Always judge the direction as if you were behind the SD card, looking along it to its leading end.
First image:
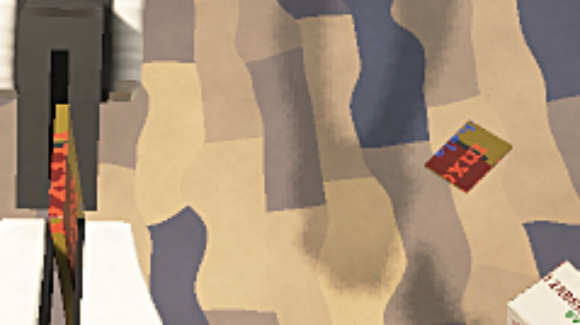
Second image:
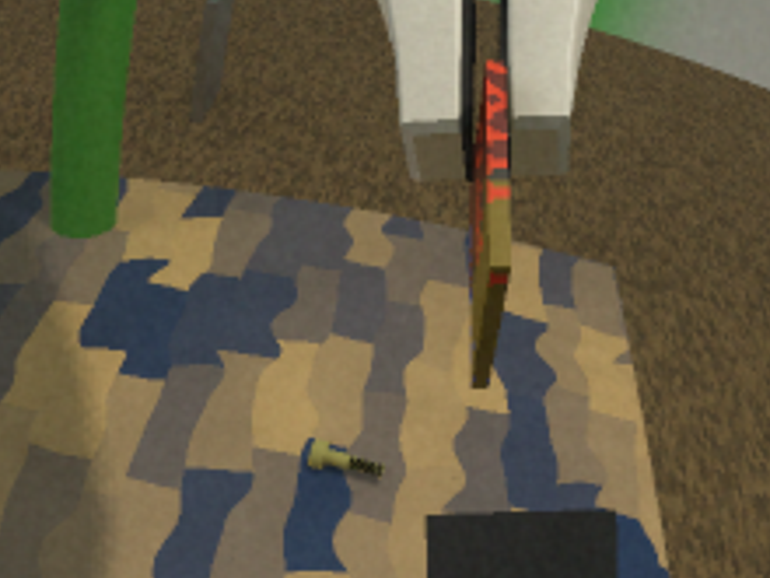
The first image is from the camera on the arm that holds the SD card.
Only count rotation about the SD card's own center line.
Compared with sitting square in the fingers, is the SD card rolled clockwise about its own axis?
No

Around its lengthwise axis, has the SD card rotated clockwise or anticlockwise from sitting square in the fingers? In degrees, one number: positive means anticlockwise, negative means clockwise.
8

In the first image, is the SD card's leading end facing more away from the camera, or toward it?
Away
